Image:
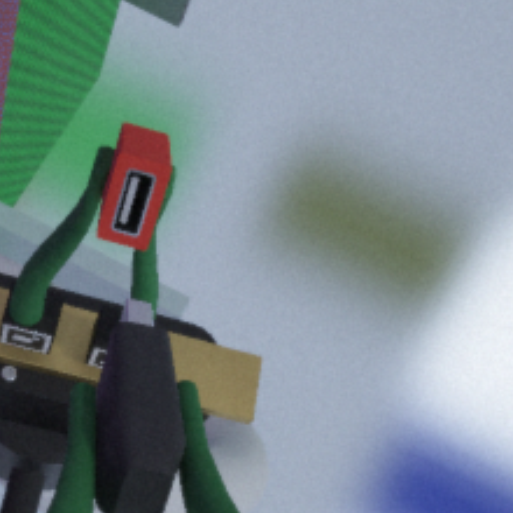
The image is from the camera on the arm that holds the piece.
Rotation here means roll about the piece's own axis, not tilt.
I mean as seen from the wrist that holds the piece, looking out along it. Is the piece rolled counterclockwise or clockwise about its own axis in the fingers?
Clockwise
